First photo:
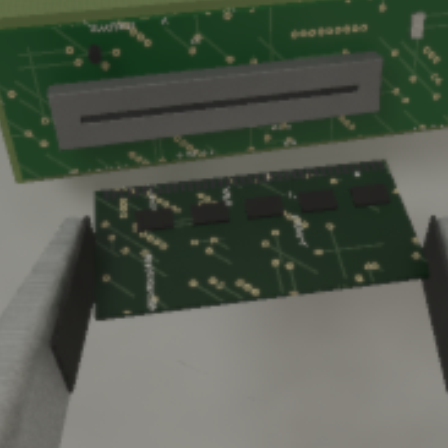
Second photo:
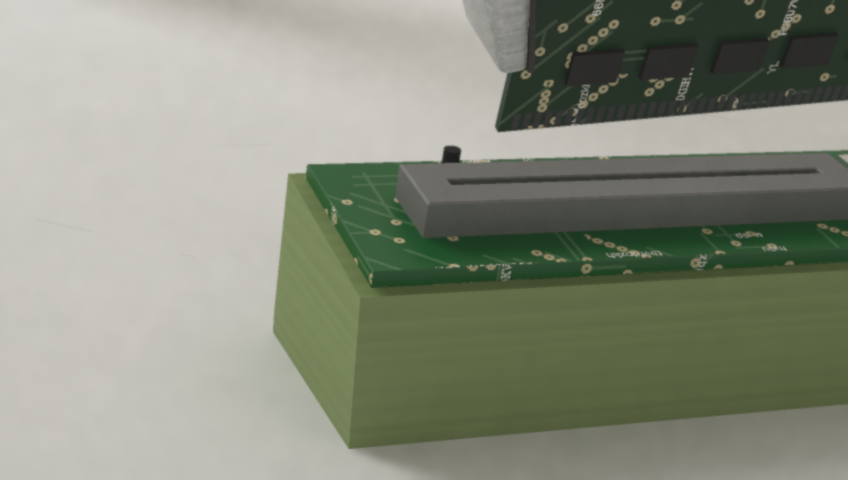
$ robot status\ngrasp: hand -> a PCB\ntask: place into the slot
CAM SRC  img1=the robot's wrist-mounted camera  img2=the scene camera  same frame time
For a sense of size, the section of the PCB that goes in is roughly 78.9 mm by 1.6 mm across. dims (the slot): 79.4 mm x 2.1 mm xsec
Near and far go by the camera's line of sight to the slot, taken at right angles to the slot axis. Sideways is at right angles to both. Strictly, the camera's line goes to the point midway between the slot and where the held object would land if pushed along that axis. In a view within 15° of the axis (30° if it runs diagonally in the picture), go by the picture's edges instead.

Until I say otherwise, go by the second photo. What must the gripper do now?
Swing the PCB's back end 5° left and 15° away from the camera, pivoting on its leading end. Move the PCB 8 mm left and 11 mm away from the camera. Then slide it straight in.
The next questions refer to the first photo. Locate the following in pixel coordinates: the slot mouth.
[224, 104]
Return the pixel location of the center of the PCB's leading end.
[243, 176]
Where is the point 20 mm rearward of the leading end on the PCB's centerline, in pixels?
[254, 231]
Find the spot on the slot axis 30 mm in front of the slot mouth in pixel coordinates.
[246, 151]
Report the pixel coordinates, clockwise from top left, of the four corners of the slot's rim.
[85, 116], [354, 85], [354, 92], [86, 123]
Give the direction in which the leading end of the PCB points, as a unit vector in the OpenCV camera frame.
[-0.16, -0.76, 0.63]
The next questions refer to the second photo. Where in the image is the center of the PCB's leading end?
[699, 111]
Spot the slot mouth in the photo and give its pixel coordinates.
[642, 175]
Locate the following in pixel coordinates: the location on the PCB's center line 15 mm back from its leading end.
[722, 44]
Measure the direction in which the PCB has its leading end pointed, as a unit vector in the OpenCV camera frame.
[-0.15, 0.72, 0.68]
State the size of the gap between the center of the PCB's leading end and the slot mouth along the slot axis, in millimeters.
19
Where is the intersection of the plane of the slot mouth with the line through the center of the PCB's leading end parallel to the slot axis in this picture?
[677, 206]
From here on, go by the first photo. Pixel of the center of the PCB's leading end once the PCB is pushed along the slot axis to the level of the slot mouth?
[230, 145]
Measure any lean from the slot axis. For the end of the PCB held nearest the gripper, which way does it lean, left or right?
left
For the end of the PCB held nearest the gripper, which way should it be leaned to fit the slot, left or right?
right
